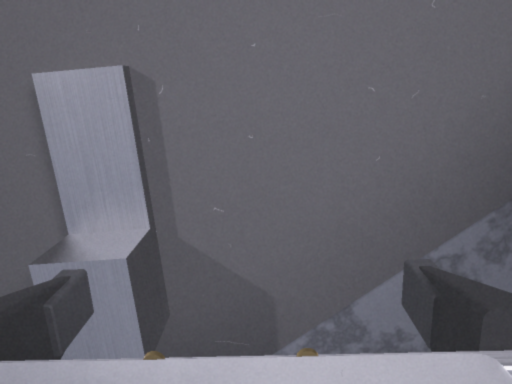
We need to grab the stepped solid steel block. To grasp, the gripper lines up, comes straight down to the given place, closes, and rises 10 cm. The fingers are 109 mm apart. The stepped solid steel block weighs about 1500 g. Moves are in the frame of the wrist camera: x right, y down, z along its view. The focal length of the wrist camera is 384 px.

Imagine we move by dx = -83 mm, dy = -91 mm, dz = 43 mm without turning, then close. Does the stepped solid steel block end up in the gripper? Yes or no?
No
